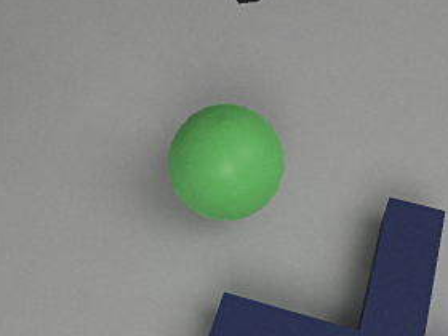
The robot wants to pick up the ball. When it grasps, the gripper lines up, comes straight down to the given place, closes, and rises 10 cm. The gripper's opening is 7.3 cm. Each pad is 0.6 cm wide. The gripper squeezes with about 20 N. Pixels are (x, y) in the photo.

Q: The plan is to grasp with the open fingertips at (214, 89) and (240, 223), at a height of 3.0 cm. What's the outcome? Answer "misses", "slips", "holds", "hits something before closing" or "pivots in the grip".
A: holds
